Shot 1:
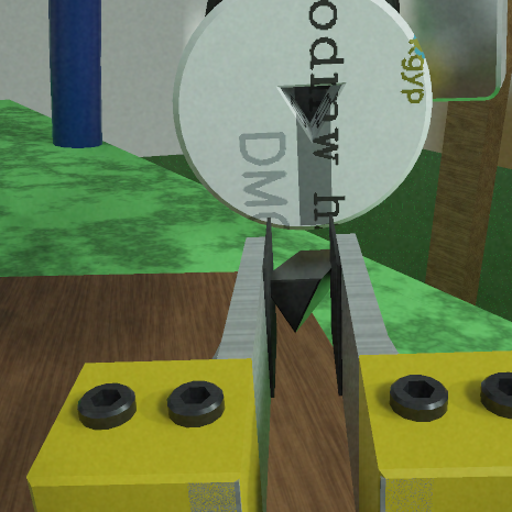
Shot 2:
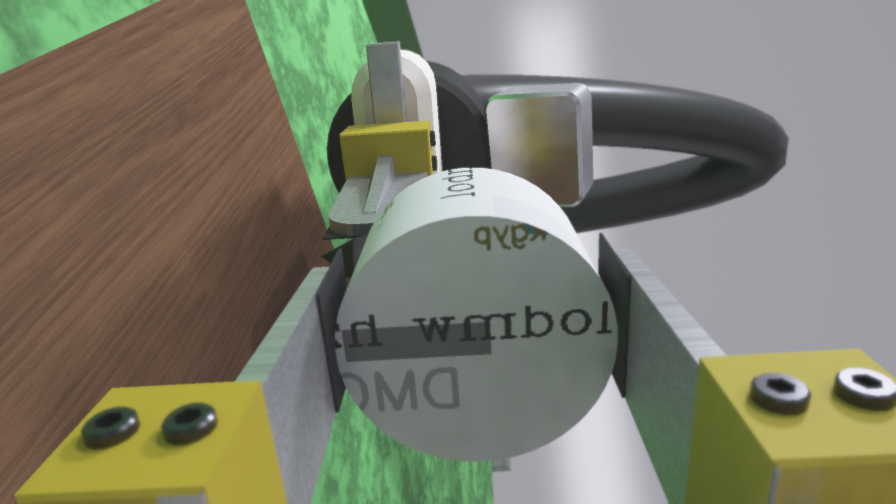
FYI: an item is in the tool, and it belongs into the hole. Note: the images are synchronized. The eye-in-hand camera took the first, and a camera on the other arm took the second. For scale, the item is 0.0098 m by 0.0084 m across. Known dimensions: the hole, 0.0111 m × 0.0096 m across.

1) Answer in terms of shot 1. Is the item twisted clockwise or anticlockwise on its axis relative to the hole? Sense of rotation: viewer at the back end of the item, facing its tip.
Anticlockwise
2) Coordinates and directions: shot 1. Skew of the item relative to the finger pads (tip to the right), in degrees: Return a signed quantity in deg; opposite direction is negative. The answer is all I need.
13
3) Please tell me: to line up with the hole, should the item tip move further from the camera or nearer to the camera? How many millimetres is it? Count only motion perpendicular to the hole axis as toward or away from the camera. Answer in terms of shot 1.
30 mm nearer
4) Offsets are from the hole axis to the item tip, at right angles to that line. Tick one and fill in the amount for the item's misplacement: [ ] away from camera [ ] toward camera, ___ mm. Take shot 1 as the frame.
Away from camera, 30 mm
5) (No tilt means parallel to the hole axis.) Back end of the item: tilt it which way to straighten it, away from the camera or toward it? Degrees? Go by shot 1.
Away from the camera, 17°
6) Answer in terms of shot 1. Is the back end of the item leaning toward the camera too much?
Yes
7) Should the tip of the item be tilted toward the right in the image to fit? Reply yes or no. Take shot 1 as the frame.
no
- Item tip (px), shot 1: [325, 263]
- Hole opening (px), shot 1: [311, 104]
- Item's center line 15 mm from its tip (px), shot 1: [309, 279]
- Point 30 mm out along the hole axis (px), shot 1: [319, 150]
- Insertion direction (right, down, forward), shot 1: [0.01, -0.40, 0.92]
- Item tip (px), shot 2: [341, 258]
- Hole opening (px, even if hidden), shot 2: [477, 265]
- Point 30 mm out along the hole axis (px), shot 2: [473, 220]
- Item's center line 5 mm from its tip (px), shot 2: [351, 255]
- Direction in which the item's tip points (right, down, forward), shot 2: [-0.29, 0.15, -0.95]
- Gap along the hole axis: 4 mm
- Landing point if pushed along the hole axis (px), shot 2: [338, 265]
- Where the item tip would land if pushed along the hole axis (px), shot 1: [324, 254]
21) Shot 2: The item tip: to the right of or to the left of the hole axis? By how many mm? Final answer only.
30 mm left
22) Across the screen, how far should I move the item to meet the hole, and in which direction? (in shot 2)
30 mm to the right
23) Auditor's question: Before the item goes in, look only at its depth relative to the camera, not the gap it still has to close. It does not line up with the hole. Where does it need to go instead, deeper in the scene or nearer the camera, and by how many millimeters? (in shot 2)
Nearer the camera, 6 mm
